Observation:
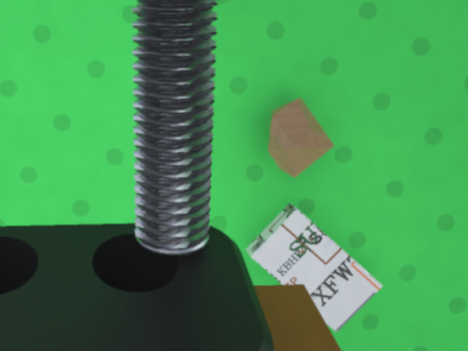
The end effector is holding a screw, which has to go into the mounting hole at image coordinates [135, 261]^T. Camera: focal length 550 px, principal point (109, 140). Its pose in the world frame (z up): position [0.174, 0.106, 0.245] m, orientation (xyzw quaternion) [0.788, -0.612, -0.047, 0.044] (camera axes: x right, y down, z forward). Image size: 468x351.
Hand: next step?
Tilt the screw's tail end 3° to the right and 8° toward the viewer, pivoting on its tip. Shift the screw 5.5 mm to the left and 5.3 mm toward the viewer. Then slide it straight in.
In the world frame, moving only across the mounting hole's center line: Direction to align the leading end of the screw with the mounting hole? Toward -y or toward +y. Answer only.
+y
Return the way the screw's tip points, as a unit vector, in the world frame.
[-0.93, -0.26, -0.24]
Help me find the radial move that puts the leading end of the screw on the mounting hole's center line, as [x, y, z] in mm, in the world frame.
[-3.1, 5.3, 4.5]
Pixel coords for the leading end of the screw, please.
(171, 236)
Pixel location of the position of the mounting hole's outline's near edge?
(132, 292)
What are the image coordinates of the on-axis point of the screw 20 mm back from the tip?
(173, 117)
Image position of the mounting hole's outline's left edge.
(92, 258)
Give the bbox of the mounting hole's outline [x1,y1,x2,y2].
[92, 234, 178, 292]
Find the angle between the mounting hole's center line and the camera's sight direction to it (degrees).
49
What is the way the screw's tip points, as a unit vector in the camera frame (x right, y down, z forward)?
[0.03, 0.93, 0.36]
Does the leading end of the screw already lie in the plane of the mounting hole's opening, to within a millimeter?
yes
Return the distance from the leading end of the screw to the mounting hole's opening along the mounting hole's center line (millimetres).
0.9
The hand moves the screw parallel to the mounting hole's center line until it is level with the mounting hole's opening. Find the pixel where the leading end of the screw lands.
(171, 241)
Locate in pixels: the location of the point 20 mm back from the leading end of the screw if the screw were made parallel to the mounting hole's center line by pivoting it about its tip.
(179, 125)
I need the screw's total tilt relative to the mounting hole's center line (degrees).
8
